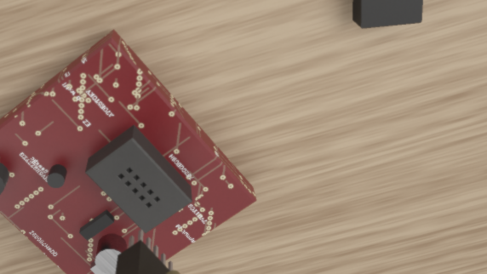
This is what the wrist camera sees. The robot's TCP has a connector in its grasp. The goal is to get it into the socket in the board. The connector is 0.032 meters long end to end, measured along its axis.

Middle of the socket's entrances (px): (139, 188)
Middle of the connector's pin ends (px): (151, 250)
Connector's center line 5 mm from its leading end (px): (150, 265)
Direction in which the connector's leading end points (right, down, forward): [0.01, -0.30, 0.95]
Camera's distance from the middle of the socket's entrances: 13.6 cm
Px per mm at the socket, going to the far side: 3.6
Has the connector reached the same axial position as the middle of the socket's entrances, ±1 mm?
No
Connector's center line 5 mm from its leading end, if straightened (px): (150, 266)
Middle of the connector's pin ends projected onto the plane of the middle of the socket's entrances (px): (152, 210)
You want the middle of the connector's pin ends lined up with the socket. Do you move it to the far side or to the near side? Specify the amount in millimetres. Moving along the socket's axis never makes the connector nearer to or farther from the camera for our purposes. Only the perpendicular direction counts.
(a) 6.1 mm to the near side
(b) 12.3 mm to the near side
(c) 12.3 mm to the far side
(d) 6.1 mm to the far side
a
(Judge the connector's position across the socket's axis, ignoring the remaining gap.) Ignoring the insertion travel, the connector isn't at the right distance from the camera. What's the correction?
Bring it closer to the camera.
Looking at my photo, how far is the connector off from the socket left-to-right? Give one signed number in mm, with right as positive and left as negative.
+3.3 mm
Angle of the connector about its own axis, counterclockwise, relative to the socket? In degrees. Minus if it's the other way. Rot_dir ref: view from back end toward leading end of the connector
-0.6
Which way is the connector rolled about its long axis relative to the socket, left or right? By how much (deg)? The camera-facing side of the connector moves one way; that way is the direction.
0.6° right
